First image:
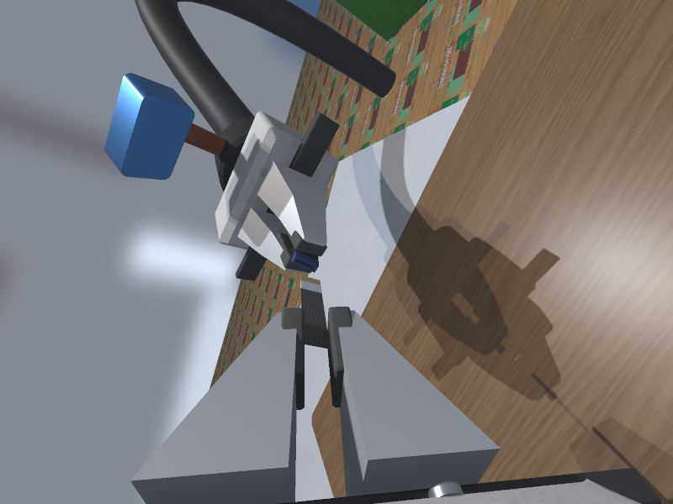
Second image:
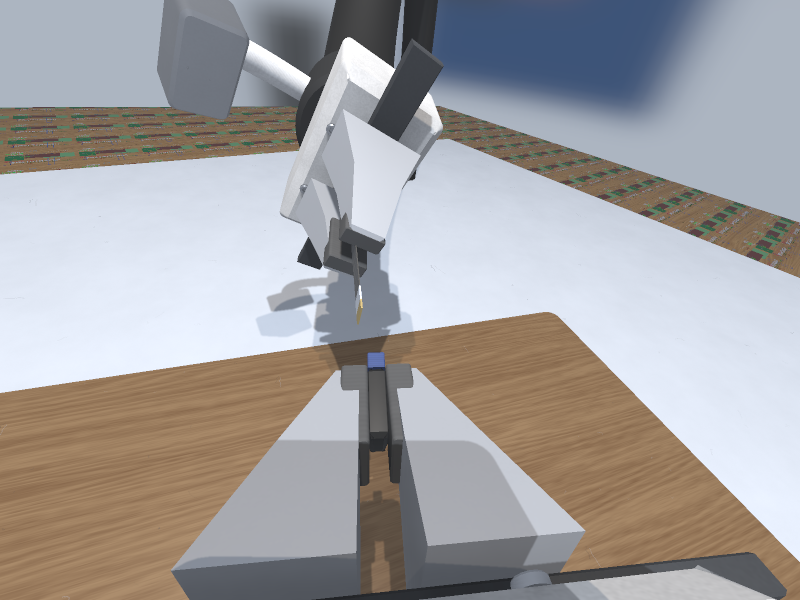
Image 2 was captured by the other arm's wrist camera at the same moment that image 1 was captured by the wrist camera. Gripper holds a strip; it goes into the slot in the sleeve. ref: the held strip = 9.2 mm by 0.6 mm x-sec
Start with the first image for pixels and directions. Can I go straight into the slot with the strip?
No. Swing the strip's rear end 3 deg away from the viewer, pivoting on its tip. Roll it 9 deg clockwise, as seen from its rear end. Move the strip 2.2 mm to the left and 4.1 mm away from the viewer. Then push it straight in.

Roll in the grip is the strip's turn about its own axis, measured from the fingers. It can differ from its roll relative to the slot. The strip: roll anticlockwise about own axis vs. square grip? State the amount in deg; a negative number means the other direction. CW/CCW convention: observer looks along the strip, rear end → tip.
-19
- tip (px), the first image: [310, 278]
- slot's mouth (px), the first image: [305, 264]
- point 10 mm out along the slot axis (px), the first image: [305, 275]
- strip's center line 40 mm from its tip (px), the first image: [316, 344]
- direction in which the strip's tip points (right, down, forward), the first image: [-0.13, -0.45, 0.88]
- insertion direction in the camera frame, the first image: [-0.10, -0.50, 0.86]
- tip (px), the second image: [359, 316]
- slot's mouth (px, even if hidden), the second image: [375, 363]
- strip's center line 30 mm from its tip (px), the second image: [354, 256]
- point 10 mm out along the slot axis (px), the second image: [374, 335]
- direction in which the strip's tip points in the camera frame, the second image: [0.14, 0.76, -0.63]
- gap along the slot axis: 18.0 mm
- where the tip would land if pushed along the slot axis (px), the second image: [360, 363]
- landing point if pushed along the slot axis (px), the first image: [309, 257]
